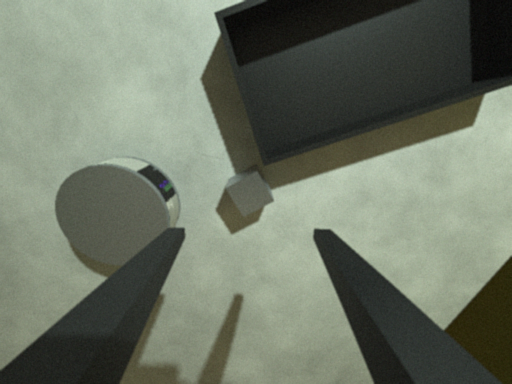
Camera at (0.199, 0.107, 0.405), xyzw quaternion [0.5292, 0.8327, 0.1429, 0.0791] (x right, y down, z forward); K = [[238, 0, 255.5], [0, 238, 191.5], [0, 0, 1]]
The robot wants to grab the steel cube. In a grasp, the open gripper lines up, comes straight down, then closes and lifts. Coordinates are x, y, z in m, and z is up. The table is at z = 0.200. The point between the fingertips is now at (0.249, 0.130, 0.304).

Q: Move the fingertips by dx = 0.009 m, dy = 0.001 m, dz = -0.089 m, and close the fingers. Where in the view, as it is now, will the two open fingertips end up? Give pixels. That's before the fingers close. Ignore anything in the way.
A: (209, 189) and (282, 190)

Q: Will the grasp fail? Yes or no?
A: No

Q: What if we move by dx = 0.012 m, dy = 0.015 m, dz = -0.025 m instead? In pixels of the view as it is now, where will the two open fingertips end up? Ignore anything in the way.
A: (213, 237) and (315, 238)

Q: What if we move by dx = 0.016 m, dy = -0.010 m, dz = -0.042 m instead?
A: (178, 214) and (272, 215)

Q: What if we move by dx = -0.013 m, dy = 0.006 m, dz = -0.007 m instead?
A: (209, 208) and (333, 209)

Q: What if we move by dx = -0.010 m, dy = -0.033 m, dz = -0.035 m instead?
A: (153, 167) and (258, 168)
